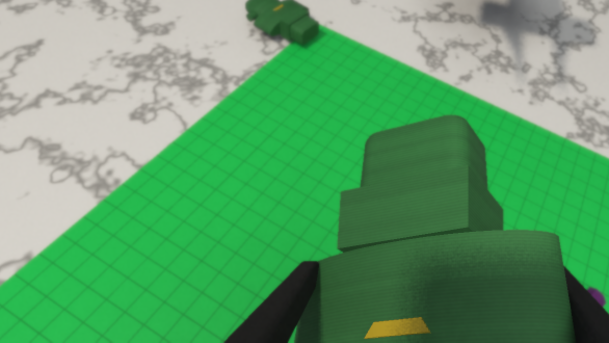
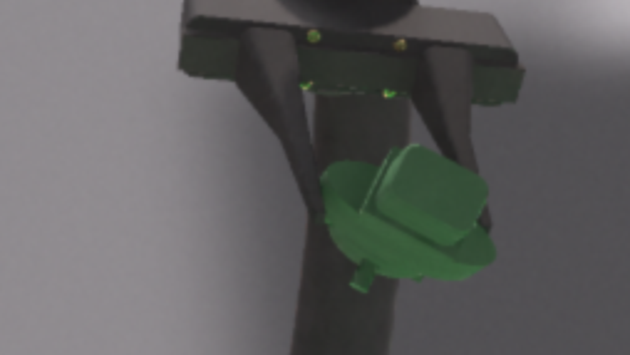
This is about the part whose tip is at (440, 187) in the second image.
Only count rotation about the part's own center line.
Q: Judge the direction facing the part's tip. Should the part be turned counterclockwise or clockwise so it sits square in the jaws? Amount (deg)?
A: 24° counterclockwise
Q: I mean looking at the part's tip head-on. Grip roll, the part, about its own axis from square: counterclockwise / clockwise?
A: Clockwise
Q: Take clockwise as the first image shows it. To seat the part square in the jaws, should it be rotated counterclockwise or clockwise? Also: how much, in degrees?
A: 24° clockwise
